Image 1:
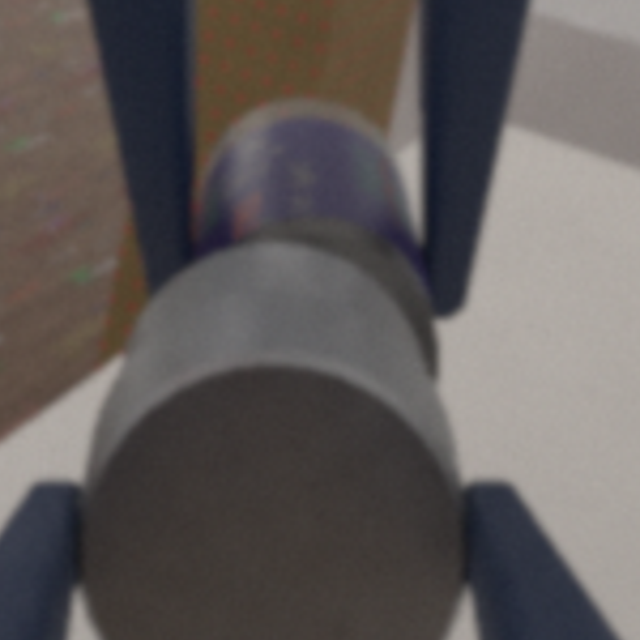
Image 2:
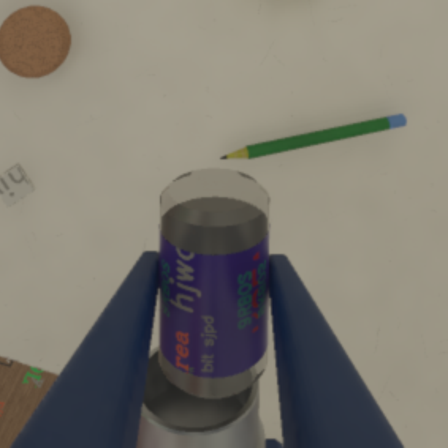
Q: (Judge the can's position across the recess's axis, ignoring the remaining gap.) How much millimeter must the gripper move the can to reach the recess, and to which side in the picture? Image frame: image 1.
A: 4.0 mm to the left
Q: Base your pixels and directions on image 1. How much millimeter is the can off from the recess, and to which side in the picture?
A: 4.0 mm to the right
